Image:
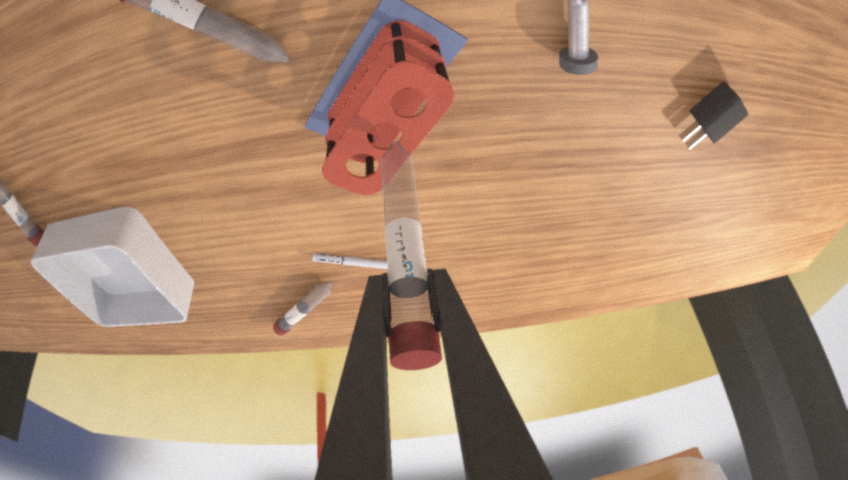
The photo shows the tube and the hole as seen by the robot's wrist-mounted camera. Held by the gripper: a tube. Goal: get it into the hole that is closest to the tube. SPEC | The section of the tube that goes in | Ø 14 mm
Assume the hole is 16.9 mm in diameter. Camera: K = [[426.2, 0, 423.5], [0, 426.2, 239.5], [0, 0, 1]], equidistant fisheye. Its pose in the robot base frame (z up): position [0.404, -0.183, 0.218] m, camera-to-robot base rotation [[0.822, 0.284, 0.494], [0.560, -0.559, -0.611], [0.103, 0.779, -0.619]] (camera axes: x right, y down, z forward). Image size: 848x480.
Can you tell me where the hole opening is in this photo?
(384, 136)

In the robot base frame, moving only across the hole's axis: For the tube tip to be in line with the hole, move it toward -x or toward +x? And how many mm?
-x, 5.3 mm

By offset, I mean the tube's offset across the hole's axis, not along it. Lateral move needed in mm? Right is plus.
-5.0 mm

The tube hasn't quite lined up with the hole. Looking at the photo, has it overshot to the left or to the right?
It has overshot to the right.

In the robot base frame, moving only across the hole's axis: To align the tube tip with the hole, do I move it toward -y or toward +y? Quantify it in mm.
-y, 1.2 mm

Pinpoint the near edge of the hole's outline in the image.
(383, 122)

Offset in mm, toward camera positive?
-2.0 mm

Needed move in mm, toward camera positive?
2.0 mm

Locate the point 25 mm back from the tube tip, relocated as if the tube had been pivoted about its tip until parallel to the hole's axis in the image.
(398, 179)

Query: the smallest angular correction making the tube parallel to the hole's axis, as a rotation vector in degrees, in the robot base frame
[0, 0, 0]

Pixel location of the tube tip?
(395, 143)

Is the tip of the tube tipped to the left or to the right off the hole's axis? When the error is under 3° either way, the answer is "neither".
neither

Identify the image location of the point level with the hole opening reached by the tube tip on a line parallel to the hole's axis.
(394, 138)

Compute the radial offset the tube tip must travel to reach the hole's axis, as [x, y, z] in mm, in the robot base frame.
[-5.3, -1.2, 0.0]

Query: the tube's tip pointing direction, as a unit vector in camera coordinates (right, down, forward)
[-0.10, -0.78, 0.62]

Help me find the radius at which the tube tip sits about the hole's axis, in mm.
5.4 mm
